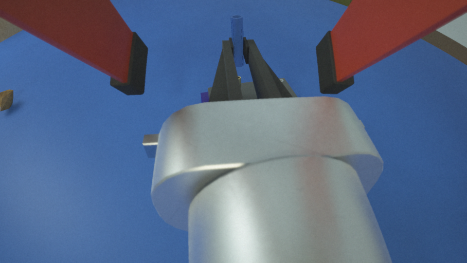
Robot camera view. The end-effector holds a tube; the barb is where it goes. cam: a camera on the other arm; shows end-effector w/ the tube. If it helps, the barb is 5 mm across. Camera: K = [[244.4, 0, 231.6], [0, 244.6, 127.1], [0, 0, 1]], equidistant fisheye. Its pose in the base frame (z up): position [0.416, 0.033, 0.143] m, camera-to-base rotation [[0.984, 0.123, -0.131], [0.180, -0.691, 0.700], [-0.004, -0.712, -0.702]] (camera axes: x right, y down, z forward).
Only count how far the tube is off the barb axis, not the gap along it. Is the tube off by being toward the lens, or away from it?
Toward the lens, 3 mm.

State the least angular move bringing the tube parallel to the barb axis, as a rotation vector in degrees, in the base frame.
[-1, 3, 0]

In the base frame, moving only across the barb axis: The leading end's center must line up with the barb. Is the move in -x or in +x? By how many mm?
1 mm -x

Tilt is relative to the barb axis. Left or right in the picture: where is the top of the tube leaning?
Left

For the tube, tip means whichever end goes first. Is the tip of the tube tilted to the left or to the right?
The tip is tilted to the right.

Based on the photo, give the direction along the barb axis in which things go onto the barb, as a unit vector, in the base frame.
[0.00, 0.00, -1.00]
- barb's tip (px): (238, 77)
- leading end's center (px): (238, 64)
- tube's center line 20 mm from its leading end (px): (237, 39)
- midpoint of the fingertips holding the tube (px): (237, 45)
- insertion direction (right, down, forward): [0.00, 0.71, 0.70]
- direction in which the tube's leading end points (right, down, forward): [0.05, 0.71, 0.70]
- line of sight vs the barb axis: 57.2°
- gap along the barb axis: 13 mm
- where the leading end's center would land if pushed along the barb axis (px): (238, 79)
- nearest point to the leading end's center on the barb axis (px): (238, 62)
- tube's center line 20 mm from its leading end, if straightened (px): (239, 39)
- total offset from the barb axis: 3 mm
